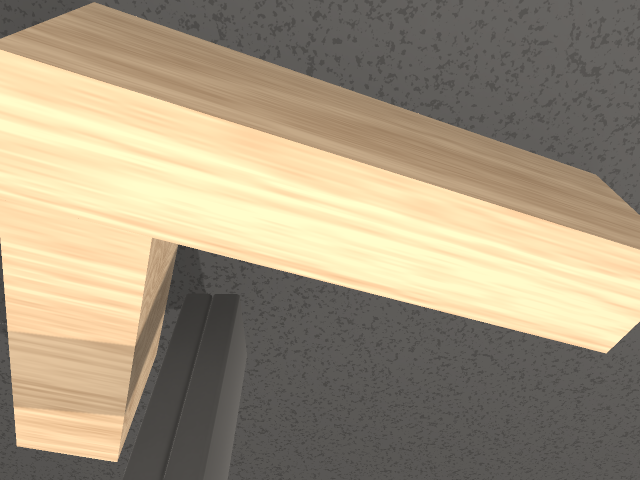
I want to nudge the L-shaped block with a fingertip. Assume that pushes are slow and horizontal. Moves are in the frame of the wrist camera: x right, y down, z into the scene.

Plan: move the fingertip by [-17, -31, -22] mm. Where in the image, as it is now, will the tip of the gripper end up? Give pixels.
[100, 181]

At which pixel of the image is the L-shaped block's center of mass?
[248, 235]

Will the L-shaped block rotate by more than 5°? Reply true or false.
true

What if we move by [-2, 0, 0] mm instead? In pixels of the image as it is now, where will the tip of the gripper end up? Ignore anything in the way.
[209, 325]
